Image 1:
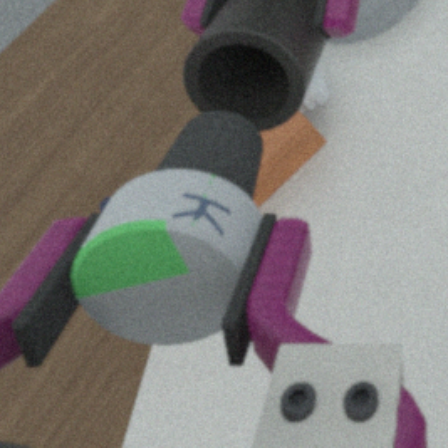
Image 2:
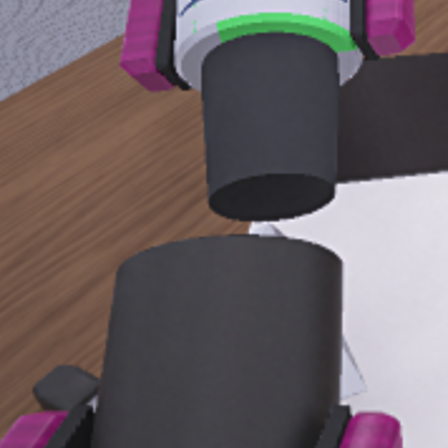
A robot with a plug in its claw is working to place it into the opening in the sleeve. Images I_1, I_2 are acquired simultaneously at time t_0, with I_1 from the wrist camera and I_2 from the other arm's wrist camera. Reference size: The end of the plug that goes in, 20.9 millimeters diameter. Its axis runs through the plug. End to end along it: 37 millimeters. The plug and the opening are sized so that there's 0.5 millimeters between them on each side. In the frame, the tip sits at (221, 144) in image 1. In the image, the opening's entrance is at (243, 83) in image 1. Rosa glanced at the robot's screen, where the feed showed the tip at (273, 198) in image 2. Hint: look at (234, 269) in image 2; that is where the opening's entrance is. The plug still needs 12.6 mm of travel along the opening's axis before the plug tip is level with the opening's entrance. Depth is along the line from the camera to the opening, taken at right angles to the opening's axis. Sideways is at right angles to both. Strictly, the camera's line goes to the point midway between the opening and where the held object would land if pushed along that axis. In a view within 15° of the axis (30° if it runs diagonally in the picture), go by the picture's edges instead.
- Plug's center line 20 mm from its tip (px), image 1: (192, 213)
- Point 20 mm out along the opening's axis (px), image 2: (245, 136)
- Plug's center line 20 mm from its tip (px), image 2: (272, 83)
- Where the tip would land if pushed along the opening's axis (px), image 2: (268, 281)
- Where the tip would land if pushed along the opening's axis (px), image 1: (240, 110)
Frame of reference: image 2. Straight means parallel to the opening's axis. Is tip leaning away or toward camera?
toward
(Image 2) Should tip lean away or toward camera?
away
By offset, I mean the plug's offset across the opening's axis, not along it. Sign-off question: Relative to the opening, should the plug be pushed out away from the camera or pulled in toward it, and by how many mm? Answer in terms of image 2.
In toward the camera, 6 mm
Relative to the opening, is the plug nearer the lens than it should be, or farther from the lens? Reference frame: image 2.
Farther
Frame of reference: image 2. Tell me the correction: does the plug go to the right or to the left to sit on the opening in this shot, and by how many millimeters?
To the left, 5 millimeters
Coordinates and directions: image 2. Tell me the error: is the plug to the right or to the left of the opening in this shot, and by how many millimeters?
To the right, 5 millimeters
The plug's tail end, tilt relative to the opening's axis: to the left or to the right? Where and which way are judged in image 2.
Left
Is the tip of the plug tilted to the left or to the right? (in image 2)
The tip is tilted to the right.
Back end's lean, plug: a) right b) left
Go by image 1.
a
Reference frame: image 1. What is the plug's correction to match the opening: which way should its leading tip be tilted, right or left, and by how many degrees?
Right, 4 degrees
